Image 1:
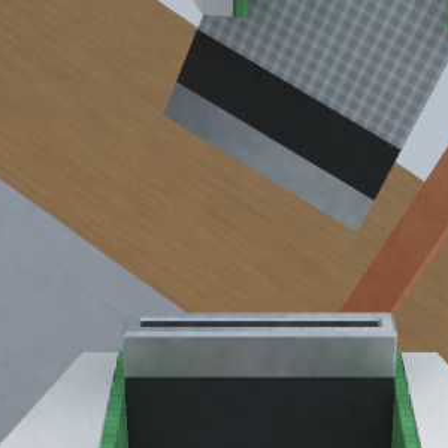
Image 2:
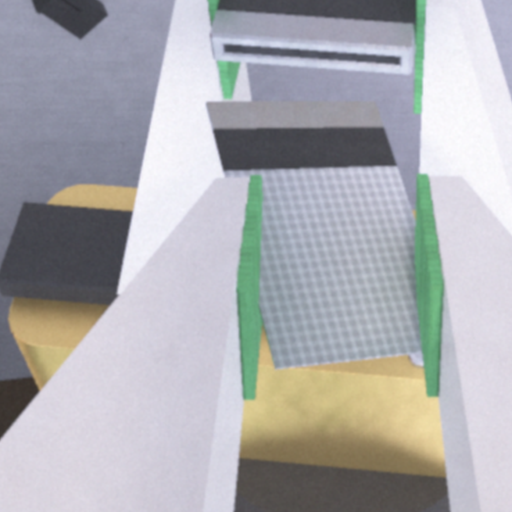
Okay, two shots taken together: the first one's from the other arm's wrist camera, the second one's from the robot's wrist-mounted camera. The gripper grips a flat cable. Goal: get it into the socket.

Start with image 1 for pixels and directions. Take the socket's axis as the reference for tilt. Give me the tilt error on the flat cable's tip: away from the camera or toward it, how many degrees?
Away from the camera, 11.5°

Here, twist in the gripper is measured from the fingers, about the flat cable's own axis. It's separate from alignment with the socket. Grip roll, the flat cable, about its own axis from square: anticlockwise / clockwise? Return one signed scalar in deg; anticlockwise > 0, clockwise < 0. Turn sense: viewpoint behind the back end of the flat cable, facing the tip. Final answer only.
-21.9

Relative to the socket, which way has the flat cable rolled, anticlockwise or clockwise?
Clockwise

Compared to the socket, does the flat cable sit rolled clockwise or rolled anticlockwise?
Clockwise

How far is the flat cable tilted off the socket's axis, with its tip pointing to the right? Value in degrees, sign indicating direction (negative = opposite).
-21.9

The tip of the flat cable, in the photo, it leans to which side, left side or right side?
left

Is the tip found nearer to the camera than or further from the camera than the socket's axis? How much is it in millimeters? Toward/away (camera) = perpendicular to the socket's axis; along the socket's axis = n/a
Further, 5.4 mm

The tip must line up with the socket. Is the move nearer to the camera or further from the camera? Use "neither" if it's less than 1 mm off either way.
Nearer
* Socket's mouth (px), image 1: (259, 321)
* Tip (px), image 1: (259, 172)
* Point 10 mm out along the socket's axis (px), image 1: (259, 230)
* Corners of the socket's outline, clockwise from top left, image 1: (141, 318), (378, 318), (379, 325), (140, 325)
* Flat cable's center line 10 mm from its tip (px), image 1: (298, 88)
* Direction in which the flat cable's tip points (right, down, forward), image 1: [-0.37, 0.72, 0.58]
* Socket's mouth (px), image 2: (310, 55)
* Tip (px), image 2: (293, 102)
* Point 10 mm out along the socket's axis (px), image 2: (300, 108)
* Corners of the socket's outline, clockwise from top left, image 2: (222, 44), (399, 57), (399, 66), (223, 53)
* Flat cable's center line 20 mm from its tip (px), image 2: (334, 240)
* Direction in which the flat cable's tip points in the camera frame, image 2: [-0.28, -0.84, 0.46]
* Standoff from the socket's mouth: 14.1 mm
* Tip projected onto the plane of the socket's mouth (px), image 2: (308, 26)
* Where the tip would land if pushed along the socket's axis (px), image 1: (259, 299)

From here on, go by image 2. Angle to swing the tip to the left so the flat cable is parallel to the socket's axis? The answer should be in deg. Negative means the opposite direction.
-23.7
